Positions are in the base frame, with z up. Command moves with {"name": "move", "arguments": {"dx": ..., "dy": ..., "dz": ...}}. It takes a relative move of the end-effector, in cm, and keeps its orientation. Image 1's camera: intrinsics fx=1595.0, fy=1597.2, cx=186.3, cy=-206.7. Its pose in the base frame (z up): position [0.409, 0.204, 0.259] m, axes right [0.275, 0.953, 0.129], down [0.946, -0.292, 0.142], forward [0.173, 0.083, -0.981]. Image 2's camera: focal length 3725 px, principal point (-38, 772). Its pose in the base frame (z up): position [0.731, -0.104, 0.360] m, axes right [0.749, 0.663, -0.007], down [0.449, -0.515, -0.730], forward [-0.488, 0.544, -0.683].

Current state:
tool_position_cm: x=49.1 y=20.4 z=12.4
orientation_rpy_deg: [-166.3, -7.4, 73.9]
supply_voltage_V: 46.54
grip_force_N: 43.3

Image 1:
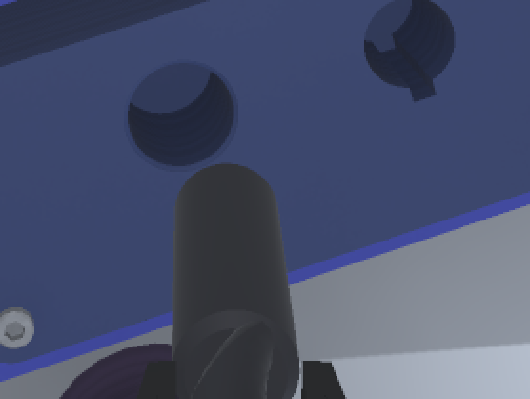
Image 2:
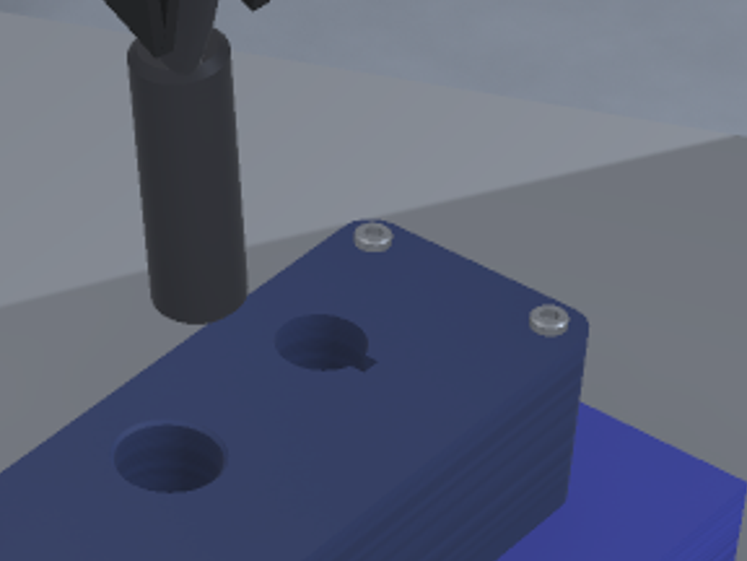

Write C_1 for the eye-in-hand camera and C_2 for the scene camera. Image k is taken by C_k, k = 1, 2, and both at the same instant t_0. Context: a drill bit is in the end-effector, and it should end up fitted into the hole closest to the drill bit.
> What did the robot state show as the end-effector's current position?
x=49.1 y=20.4 z=12.4
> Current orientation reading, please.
[-166.3, -7.4, 73.9]
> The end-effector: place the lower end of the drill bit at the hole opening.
{"name": "move", "arguments": {"dx": -0.3, "dy": -0.1, "dz": -2.6}}
